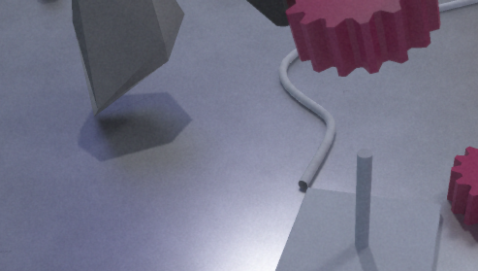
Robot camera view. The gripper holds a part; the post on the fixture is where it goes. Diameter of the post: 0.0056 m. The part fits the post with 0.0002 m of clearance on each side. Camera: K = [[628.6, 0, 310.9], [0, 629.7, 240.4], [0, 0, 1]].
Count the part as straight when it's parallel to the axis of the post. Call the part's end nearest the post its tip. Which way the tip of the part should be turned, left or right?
It should be turned to the left.

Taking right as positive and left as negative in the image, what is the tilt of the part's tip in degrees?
11.7°

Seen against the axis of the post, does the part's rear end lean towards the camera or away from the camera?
Towards

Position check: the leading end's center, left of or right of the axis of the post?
Left

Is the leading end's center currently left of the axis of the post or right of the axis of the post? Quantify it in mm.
1 mm left

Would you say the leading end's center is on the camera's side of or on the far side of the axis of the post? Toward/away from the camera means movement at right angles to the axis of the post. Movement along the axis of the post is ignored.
Far side

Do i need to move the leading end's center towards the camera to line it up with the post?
Yes

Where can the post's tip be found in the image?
(364, 153)

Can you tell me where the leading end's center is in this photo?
(366, 31)

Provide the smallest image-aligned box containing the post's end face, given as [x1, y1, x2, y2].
[356, 148, 372, 157]

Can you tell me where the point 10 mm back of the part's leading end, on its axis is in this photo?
(361, 1)

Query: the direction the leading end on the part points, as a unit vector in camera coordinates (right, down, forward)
[0.24, 0.64, 0.73]

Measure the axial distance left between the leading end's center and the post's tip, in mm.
43

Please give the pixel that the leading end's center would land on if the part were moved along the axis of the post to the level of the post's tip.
(363, 147)
